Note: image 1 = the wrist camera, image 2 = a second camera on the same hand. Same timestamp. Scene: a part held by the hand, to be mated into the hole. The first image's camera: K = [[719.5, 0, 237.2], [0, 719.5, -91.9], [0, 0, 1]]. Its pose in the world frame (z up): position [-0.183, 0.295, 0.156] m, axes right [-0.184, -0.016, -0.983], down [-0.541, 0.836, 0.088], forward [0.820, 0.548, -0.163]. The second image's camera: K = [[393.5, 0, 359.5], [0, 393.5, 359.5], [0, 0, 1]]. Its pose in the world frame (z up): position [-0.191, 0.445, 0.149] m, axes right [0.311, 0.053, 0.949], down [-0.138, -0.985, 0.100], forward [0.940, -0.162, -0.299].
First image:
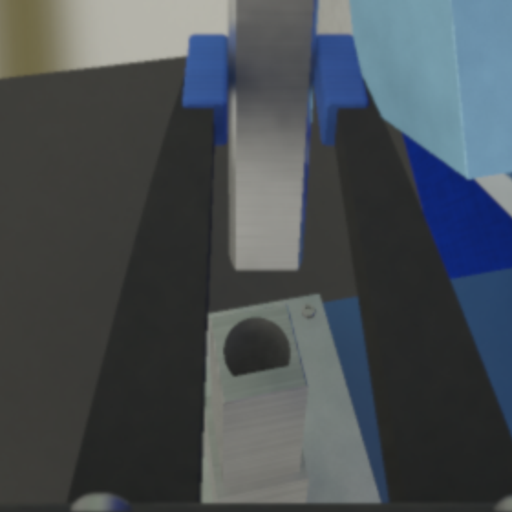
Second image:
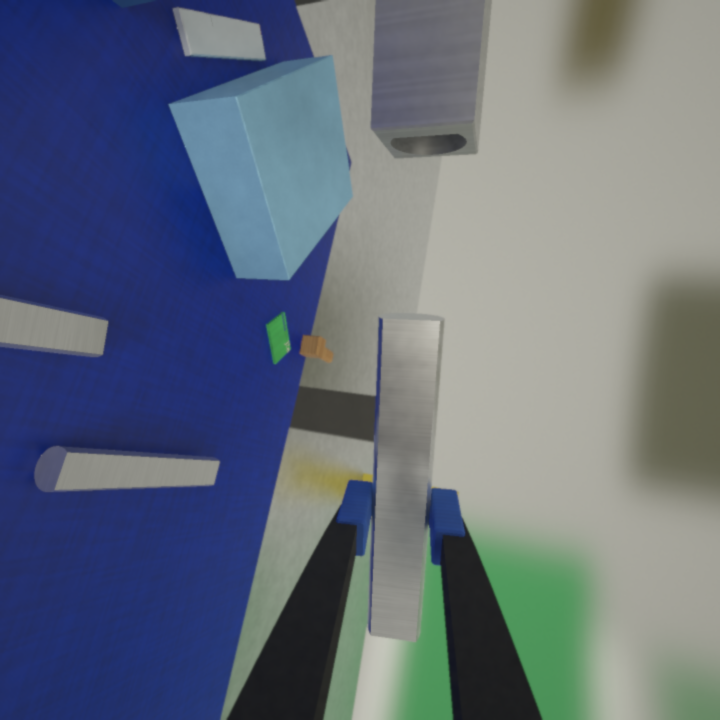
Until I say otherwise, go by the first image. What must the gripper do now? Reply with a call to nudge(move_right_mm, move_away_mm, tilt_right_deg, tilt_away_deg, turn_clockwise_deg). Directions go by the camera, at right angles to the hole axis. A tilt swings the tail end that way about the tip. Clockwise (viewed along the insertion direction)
nudge(-1.1, -0.8, 1, -2, -11)
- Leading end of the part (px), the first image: [266, 250]
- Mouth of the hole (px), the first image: [257, 350]
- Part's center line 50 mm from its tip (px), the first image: [271, 69]
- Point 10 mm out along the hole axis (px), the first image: [257, 327]
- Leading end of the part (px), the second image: [411, 317]
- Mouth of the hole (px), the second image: [428, 143]
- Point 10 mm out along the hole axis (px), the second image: [424, 193]
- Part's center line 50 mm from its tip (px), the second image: [400, 502]
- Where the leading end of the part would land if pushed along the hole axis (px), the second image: [422, 144]
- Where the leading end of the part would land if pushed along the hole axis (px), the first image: [261, 347]
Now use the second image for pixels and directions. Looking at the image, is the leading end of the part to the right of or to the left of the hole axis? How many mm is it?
Left, 1.2 mm
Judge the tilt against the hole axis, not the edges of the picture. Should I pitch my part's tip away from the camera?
Yes.
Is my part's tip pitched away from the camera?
No.
